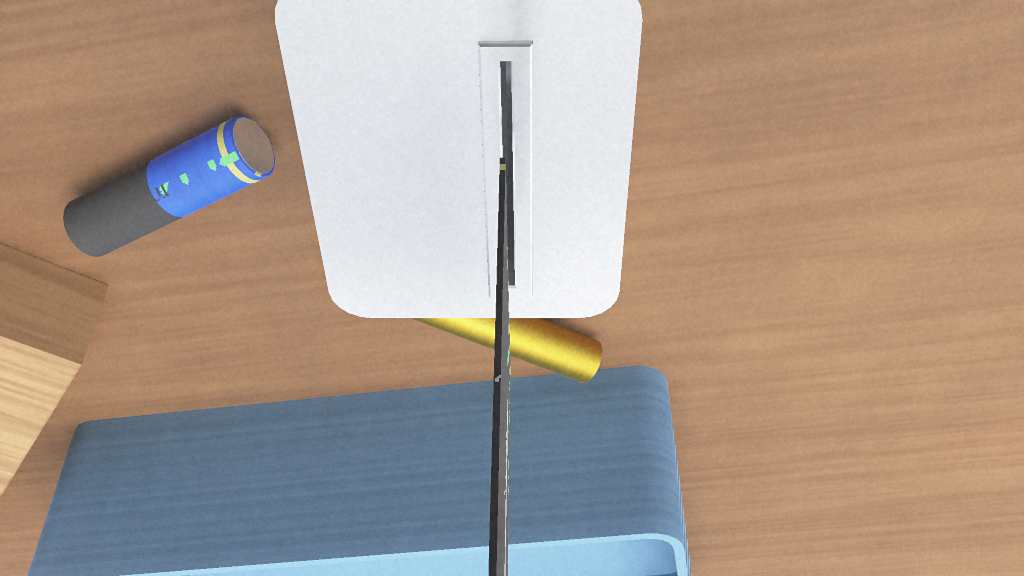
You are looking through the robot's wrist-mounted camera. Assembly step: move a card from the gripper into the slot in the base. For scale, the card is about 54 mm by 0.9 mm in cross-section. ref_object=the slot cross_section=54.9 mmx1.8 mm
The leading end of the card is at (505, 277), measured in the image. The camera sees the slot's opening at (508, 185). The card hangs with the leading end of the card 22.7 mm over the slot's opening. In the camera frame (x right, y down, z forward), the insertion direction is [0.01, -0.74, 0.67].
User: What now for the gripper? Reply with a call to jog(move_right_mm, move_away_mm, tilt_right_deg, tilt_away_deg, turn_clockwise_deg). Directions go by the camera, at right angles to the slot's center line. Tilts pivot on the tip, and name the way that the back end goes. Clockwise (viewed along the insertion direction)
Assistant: jog(0.1, 0.0, 0, 0, 0)
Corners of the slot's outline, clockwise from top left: (500, 65), (511, 65), (514, 285), (505, 285)
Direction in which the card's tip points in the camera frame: [0.01, -0.74, 0.67]
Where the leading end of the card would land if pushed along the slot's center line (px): (507, 185)
